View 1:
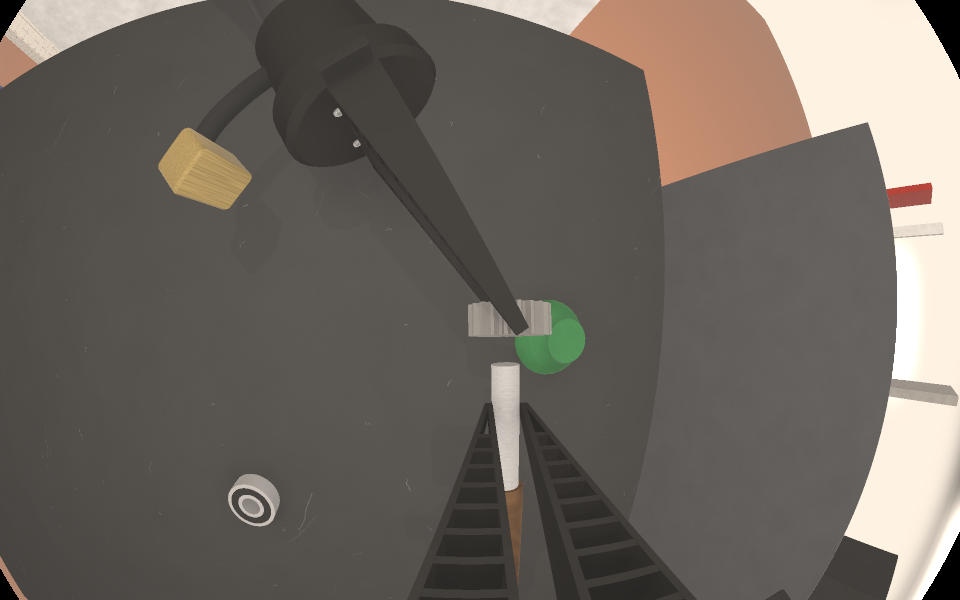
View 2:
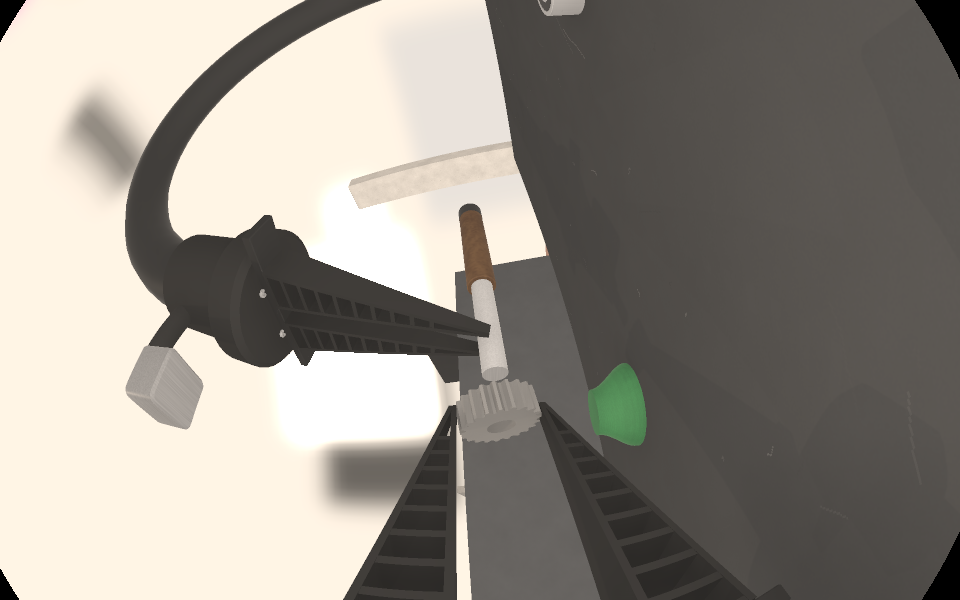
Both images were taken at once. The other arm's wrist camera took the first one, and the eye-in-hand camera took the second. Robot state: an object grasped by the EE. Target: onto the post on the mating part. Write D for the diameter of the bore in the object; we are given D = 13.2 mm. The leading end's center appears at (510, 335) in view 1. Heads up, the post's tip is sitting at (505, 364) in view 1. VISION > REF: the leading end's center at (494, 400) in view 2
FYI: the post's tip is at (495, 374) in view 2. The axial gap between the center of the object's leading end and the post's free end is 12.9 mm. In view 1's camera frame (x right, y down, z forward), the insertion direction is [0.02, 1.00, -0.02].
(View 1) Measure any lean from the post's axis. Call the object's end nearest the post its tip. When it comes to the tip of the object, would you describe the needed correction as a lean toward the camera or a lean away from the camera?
Away

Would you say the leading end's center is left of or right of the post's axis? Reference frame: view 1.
right

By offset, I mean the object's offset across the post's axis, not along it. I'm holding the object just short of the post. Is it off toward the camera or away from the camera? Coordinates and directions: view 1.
It's off toward the camera.
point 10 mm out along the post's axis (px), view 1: (504, 342)
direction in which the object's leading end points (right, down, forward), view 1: [0.01, 0.99, -0.12]
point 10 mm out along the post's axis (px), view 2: (498, 392)
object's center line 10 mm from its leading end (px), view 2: (499, 420)
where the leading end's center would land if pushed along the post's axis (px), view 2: (491, 376)
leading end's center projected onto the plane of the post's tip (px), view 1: (510, 364)

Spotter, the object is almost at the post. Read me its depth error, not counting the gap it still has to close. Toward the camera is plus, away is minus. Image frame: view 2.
-2 mm

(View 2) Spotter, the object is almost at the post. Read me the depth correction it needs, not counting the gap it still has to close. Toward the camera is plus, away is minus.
+2 mm
